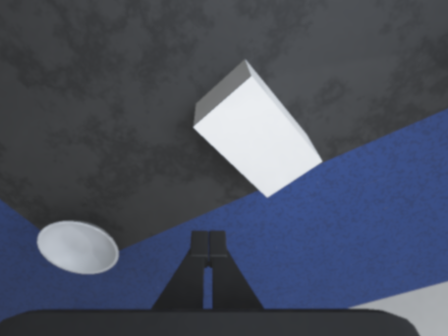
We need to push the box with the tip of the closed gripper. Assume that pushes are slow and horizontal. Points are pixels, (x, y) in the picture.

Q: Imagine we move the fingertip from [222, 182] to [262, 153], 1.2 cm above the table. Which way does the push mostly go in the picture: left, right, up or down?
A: right

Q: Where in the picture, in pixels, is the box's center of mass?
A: [256, 131]

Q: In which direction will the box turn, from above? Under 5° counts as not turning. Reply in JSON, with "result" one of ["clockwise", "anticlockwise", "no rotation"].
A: {"result": "anticlockwise"}
